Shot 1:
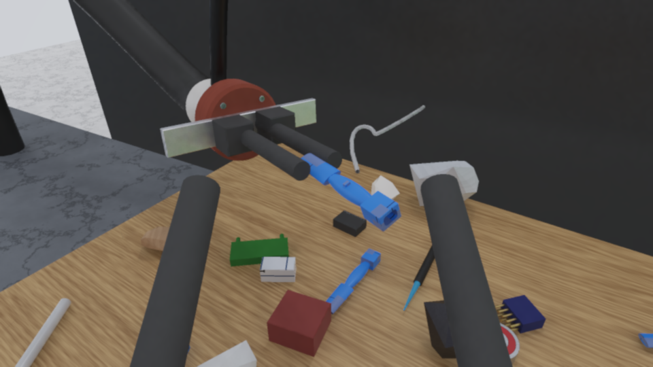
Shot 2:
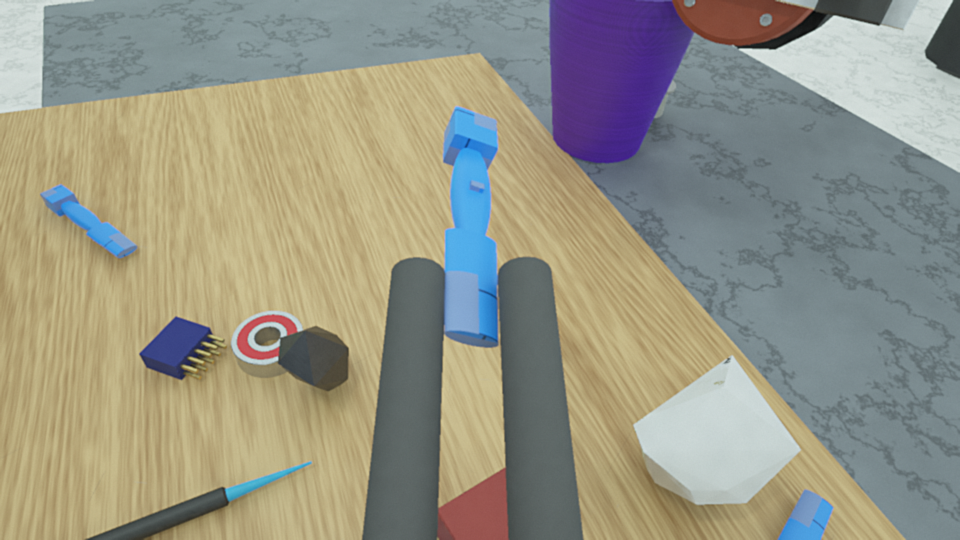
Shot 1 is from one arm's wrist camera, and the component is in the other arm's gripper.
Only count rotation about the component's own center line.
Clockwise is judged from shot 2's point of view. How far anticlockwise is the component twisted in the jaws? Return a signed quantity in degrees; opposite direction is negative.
-22.1
